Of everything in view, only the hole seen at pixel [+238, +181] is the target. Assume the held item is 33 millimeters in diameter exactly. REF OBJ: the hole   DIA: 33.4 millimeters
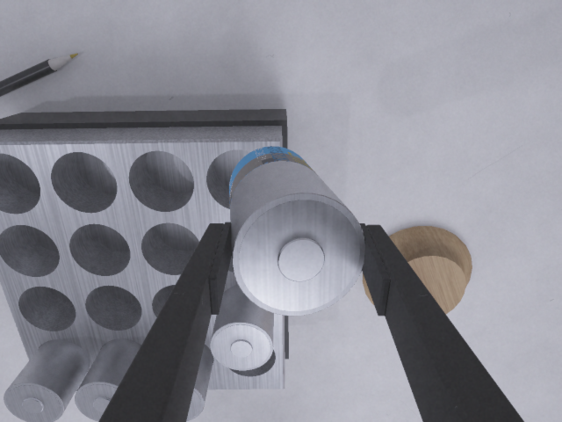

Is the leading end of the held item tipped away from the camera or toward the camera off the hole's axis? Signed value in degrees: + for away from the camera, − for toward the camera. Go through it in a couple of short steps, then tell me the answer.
Leading end at [271, 188]
50 mm back along its center line: [293, 240]
If it were straight, that would be at [268, 254]
The difference has a component of 16.9 px toward the camera
At about 3.27 px/mm, that's 16.9 / 3.27 = 5.2 mm
Its tail end leans asin(5.2 / 50) = 6° that way, so its leading end points away from the camera
=> 6

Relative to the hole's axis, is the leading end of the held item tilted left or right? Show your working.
Leading end at [271, 188]
50 mm back along its center line: [293, 240]
If it were straight, that would be at [268, 254]
The difference has a component of 21.1 px right
At about 3.69 px/mm, that's 21.1 / 3.69 = 5.7 mm
Its tail end leans asin(5.7 / 50) = 7° that way, so its leading end points left
=> left

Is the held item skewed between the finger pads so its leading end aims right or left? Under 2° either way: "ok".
left

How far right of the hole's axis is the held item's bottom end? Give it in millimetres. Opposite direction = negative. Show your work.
Leading end at [271, 188], hole at [238, 181]
Gap along the axis ≈ 47.3 mm
Pushed straight in, it lands at [273, 154]
Its miss has a component of 29.4 px right
Scale that way ≈ 1.98 px/mm
Offset = 29.4 / 1.98 = 14.8 mm
=> 14.8

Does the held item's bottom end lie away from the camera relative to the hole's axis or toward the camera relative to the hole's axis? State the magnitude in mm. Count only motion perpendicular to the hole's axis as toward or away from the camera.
17.4 mm toward

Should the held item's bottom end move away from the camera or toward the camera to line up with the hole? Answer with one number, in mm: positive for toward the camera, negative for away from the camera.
-17.4
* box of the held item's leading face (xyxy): [229, 146, 313, 227]
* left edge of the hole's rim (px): [206, 175]
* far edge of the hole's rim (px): [234, 210]
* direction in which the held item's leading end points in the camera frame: [-0.14, -0.33, 0.93]
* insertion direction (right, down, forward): [0.00, -0.41, 0.91]
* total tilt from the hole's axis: 9°
